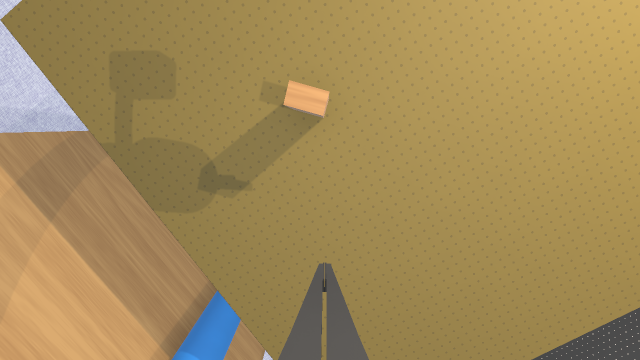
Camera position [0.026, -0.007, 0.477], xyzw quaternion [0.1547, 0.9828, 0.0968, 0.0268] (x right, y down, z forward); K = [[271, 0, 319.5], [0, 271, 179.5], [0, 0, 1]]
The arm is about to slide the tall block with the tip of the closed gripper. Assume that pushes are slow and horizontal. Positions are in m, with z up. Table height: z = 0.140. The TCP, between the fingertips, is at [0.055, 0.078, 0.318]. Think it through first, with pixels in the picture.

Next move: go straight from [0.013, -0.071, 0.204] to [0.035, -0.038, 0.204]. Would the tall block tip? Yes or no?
Center of mass: [308, 101]
Path: [318, 54] to [307, 97]
The push is 0.064 m up, and the edge of the base is 0.011 m past the center of mass.
Tipping takes table friction over about 0.2, and most tables have more.
Answer: Yes
